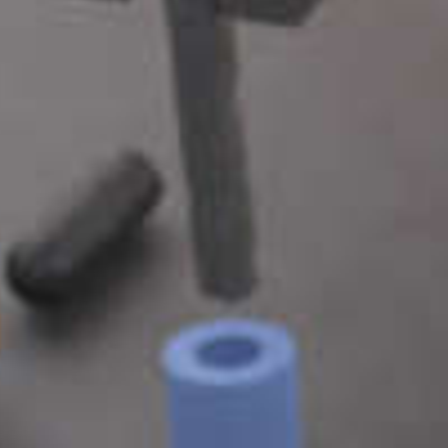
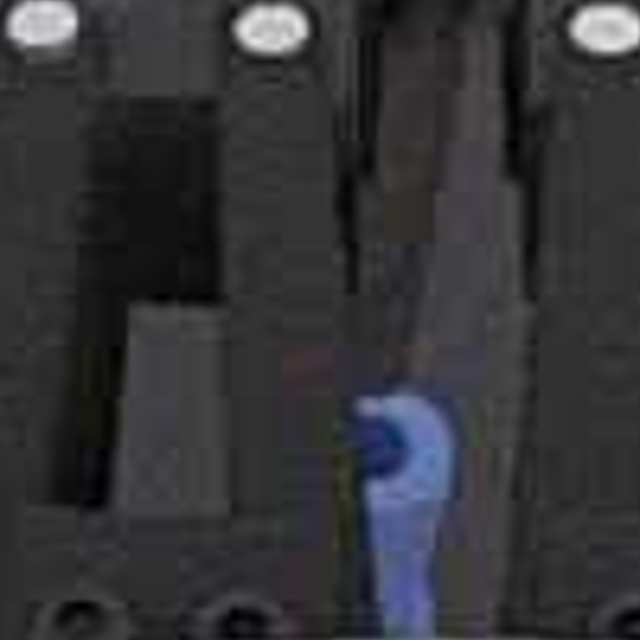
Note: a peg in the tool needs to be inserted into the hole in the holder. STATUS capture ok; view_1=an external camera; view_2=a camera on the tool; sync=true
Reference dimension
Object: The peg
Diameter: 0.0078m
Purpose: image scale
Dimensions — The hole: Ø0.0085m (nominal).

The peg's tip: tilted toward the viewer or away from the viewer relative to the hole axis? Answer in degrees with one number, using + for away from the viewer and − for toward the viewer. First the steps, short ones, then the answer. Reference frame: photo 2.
If it were straight, the peg would be seen about 39° from end-on
It's seen about 45° from end-on
Its upper end leans 45 - 39 = 6° away from the viewer, so its tip points toward the viewer
Answer: -6
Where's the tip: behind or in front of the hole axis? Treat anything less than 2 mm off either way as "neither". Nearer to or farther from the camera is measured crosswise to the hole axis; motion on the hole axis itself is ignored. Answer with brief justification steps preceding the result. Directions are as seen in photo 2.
Photo 2: tip at (367, 379), hole at (367, 445)
Photo 1: tip at (229, 290), hole at (228, 351)
Let g be the gap along the axis, d the offset away from photo 2's camera, and s the offset to the right in photo 2
s ≈ -1.1 mm
In photo 2 it looks 6.1 mm out along the axis: 0.61 g + 0.79 d = 6.1
In photo 1 it looks 7.2 mm out along the axis: 0.88 g - 0.44 d + 0.18 s = 7.2
Solving: g = 8.9 mm, d = 0.9 mm
Answer: neither
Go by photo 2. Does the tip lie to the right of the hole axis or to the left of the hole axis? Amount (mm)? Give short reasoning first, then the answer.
Tip at (367, 379), hole at (367, 445)
Gap along the axis ≈ 8.9 mm
Pushed straight in, it lands at (356, 436)
Its miss has a component of 12.4 px to the left
Scale that way ≈ 10.81 px/mm
Offset = 12.4 / 10.81 = 1.1 mm
Answer: left, 1.1 mm
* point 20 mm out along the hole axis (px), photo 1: (216, 203)
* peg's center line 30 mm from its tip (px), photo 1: (205, 73)
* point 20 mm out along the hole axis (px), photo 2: (392, 311)
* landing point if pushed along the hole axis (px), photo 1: (235, 356)
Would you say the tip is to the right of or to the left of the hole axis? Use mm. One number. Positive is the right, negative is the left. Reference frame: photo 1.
0.7
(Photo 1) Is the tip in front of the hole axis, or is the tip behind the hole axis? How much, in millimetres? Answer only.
in front, 1.2 mm
